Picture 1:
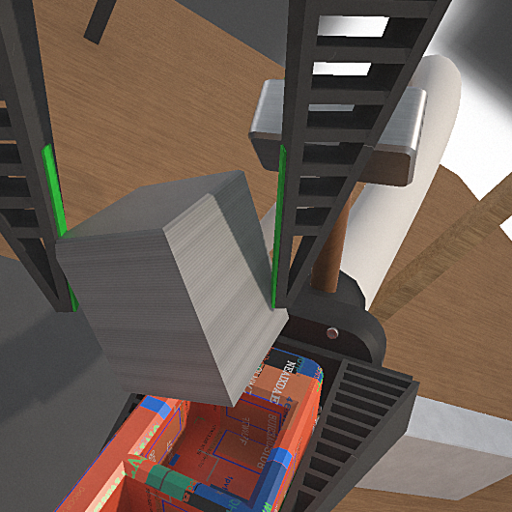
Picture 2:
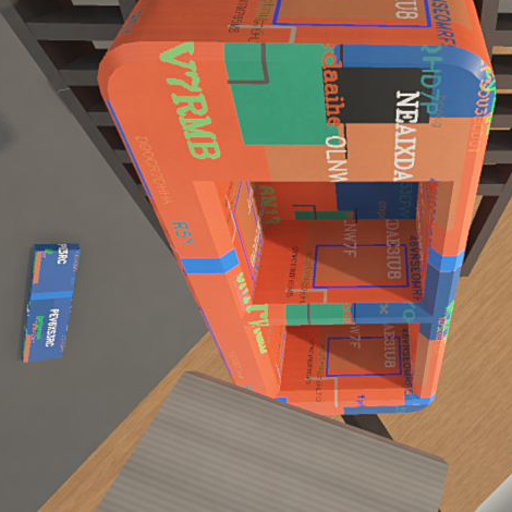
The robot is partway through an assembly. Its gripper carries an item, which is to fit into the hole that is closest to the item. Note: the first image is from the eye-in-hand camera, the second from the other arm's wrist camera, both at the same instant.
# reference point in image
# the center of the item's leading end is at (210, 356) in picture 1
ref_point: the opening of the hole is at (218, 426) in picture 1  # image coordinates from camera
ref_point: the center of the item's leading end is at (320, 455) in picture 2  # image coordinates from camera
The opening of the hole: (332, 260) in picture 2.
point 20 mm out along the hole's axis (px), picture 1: (217, 375)
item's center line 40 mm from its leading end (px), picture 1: (149, 204)
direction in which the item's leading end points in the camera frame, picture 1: [0.29, 0.88, 0.38]
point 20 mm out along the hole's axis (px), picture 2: (325, 377)
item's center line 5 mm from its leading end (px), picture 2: (303, 495)
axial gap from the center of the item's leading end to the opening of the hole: 29 mm
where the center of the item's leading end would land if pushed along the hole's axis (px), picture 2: (330, 271)
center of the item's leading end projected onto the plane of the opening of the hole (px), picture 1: (211, 434)
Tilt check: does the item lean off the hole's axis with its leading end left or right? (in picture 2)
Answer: right
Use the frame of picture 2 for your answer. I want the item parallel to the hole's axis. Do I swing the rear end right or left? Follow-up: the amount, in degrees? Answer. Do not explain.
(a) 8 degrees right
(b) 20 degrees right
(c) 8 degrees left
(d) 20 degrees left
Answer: b
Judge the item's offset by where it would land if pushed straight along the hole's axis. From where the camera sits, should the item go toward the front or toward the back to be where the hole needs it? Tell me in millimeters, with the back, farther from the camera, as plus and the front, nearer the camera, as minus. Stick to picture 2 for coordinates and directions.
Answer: -3 mm
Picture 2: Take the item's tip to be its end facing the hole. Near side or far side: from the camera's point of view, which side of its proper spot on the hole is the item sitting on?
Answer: Far side
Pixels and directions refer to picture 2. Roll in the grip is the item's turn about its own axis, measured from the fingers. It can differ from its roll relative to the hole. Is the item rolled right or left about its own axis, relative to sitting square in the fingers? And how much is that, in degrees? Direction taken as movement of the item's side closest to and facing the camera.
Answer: right, 31 degrees
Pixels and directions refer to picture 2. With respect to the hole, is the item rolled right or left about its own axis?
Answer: right
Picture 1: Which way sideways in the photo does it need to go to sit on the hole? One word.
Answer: right
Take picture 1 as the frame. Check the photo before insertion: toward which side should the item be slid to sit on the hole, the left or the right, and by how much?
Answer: The right, 2 mm
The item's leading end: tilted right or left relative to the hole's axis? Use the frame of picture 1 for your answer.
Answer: right
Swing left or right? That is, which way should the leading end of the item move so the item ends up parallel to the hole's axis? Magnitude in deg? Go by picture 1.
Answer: left, 18 degrees
